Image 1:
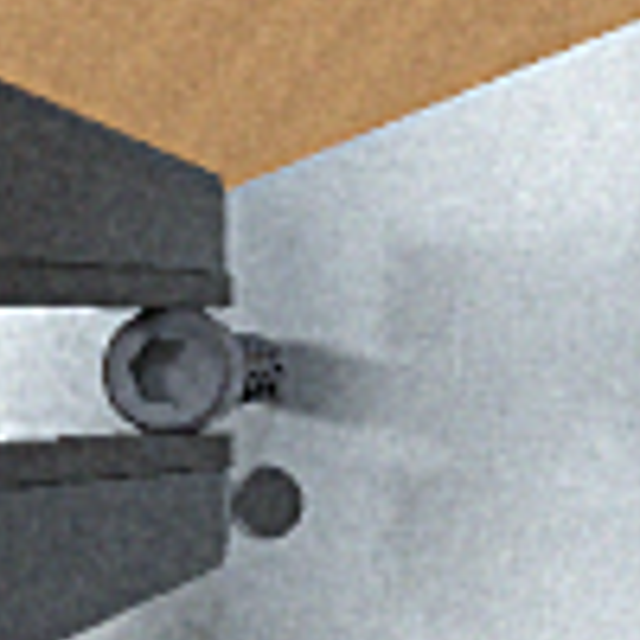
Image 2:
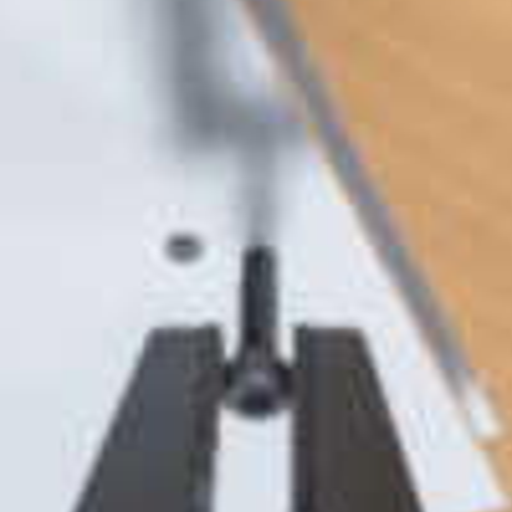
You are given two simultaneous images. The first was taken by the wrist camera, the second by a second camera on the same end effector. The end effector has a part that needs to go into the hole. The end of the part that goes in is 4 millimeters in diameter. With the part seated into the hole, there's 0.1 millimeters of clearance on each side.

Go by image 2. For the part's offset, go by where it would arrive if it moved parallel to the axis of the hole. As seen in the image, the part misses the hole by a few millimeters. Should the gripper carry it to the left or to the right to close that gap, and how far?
To the left, 7.4 mm
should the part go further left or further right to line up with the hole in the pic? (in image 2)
further left
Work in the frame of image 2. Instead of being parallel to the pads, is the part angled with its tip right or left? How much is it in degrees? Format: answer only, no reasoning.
0 degrees
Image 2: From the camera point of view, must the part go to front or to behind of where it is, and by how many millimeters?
To behind, 0.8 mm
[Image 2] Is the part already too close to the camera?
Yes
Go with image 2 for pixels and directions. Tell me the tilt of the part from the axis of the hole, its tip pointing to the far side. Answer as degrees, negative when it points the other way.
0
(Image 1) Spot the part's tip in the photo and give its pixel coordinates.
(249, 368)
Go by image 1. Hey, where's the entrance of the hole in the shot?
(265, 503)
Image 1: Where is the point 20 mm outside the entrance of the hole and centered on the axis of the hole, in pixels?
(181, 522)
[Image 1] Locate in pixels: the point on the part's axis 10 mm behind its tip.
(207, 369)
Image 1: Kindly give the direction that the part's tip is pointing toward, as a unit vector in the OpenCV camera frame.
[-0.05, 0.01, 1.00]
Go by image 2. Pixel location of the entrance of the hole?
(183, 248)
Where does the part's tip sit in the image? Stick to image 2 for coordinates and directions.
(260, 258)
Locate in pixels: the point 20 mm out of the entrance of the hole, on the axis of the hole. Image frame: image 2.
(175, 400)
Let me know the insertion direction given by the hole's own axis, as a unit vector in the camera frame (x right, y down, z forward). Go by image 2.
[-0.01, -0.67, 0.74]
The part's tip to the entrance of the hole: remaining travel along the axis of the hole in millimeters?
1.9 mm
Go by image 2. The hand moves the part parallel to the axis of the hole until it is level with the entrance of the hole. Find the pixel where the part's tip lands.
(260, 244)
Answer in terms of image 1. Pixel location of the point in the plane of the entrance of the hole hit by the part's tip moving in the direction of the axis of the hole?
(256, 368)
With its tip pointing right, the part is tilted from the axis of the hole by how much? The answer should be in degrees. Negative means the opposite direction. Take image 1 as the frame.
0
